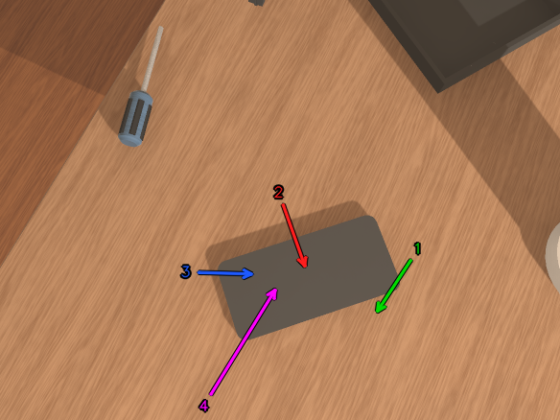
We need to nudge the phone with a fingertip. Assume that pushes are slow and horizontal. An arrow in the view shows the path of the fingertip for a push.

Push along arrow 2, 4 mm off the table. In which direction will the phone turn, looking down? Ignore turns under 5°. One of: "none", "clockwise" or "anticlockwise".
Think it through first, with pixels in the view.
The push goes from (283, 204) to (304, 265).
In the view, it goes mostly down.
The center of mass is at (307, 276).
The push's line passes through the center of mass.
Pushing down, through the center of mass, slides it with almost no turn.
Answer: none
